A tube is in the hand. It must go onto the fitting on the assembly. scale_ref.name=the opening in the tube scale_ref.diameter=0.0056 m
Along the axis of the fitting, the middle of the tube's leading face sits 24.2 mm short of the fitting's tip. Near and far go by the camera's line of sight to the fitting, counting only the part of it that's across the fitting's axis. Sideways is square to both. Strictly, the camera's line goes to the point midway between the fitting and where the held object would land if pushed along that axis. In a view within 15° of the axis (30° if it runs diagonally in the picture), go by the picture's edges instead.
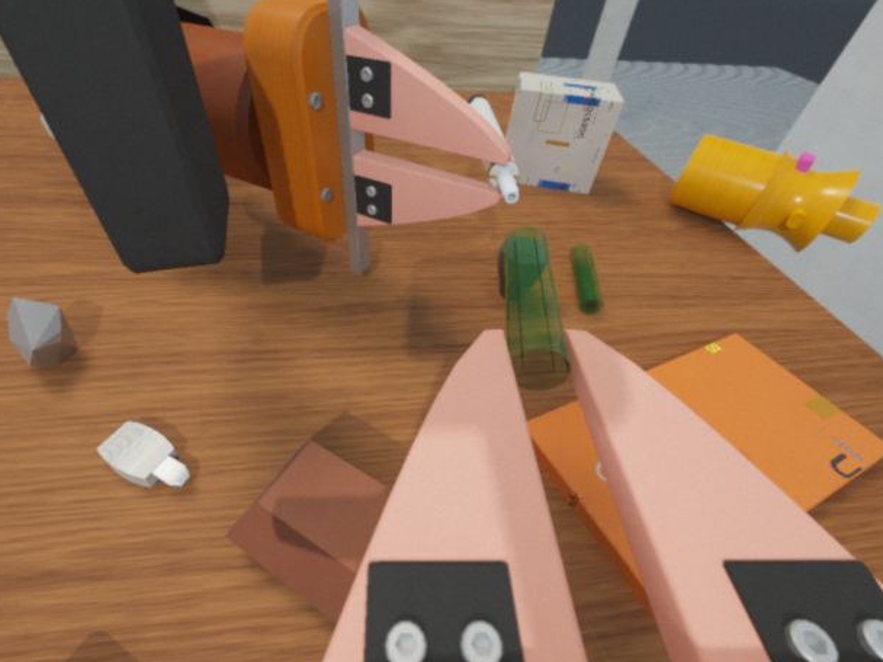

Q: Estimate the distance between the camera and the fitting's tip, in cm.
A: 14.1 cm
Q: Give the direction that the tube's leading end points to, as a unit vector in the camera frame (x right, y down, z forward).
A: [0.17, -0.61, 0.77]
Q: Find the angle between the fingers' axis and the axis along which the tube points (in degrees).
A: 11°
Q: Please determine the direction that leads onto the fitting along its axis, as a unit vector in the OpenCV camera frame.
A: [-0.01, -0.69, 0.72]
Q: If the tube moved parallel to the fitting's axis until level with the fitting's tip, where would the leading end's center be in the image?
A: [508, 198]
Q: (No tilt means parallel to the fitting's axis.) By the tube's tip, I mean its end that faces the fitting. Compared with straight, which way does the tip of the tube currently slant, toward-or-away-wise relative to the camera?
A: Away from the camera
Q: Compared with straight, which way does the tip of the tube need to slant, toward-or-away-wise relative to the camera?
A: Toward the camera
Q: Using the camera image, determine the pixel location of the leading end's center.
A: [525, 243]
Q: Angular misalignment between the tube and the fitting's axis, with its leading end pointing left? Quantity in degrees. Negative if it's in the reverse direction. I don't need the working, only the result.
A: -7
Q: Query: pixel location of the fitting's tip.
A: [511, 197]
